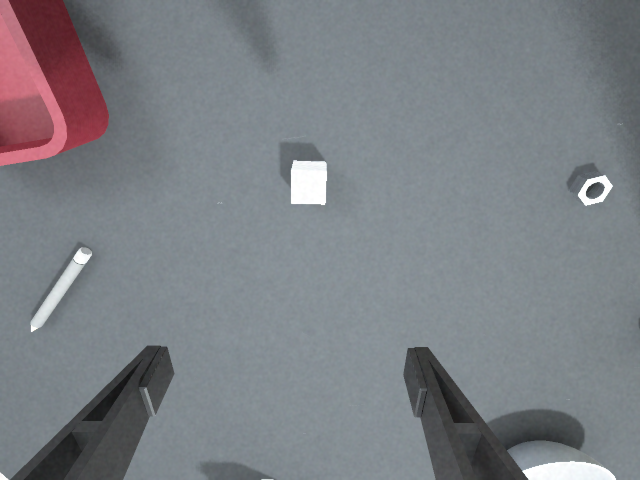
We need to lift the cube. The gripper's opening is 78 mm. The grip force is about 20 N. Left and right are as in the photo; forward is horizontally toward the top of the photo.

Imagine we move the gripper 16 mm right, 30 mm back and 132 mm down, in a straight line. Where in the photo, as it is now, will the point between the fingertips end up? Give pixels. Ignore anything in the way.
(327, 246)

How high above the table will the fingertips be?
18 mm

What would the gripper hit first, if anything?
Nothing
